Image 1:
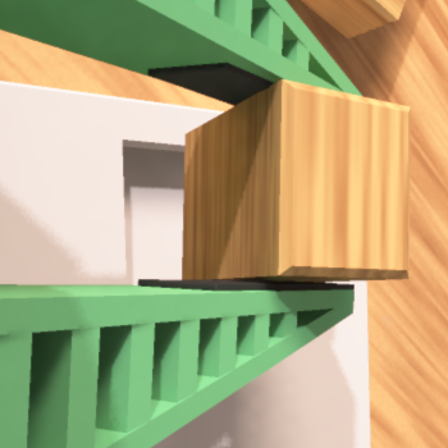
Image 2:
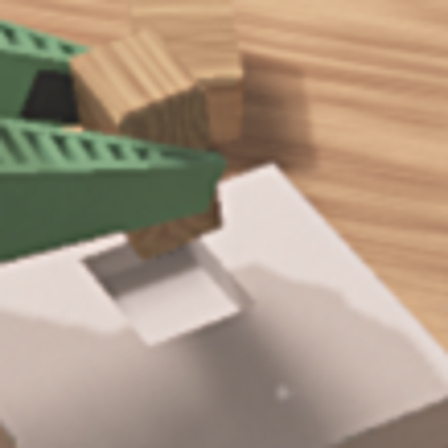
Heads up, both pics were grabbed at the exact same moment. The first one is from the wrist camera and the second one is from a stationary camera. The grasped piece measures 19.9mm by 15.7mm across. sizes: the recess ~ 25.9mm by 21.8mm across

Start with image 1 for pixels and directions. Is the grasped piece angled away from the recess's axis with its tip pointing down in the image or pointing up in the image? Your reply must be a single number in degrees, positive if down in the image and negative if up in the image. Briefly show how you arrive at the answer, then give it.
Tip at (238, 212)
30 mm back along its center line: (341, 187)
If it were straight, that would be at (367, 198)
The difference has a component of 13.7 px up in the image
At about 9.06 px/mm, that's 13.7 / 9.06 = 1.5 mm
Its tail end leans asin(1.5 / 30) = 3° that way, so its tip points down in the image
Final answer: 3
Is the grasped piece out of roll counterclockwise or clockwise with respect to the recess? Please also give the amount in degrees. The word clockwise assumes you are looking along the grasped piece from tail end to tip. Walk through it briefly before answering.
Across its tip, its midline runs from (236, 275) to (239, 150)
Matched to the recess, that would run from (240, 275) to (235, 150)
So it's rolled about 4° clockwise
Final answer: clockwise, 4 degrees
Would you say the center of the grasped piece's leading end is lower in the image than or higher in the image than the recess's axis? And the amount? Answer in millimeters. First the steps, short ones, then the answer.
Tip at (238, 212), recess at (197, 229)
Gap along the axis ≈ 13.9 mm
Pushed straight in, it lands at (195, 217)
Its miss has a component of 11.9 px up in the image
Scale that way ≈ 6.42 px/mm
Offset = 11.9 / 6.42 = 1.9 mm
Final answer: higher, 1.9 mm
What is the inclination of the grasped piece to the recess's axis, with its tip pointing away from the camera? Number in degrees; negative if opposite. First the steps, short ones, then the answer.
Tip at (238, 212)
30 mm back along its center line: (341, 187)
If it were straight, that would be at (367, 198)
The difference has a component of 23.0 px closer to the camera
At about 7.3 px/mm, that's 23.0 / 7.3 = 3.2 mm
Its tail end leans asin(3.2 / 30) = 6° that way, so its tip points farther from the camera
Final answer: 6
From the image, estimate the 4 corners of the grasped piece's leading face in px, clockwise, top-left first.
(189, 143), (284, 156), (282, 276), (186, 274)
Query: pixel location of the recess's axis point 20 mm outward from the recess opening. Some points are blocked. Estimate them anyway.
(262, 223)
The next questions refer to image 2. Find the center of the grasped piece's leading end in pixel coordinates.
(159, 216)
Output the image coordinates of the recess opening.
(166, 281)
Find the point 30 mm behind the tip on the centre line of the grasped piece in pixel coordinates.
(138, 82)
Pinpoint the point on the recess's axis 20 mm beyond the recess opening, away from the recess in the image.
(166, 194)
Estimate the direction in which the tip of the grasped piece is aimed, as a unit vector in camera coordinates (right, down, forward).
[0.12, 0.72, 0.68]
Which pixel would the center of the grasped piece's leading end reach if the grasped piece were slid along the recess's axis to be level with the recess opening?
(160, 276)
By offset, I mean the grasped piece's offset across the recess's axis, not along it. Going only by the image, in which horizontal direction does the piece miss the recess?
Leftward
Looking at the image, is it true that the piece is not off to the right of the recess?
Yes
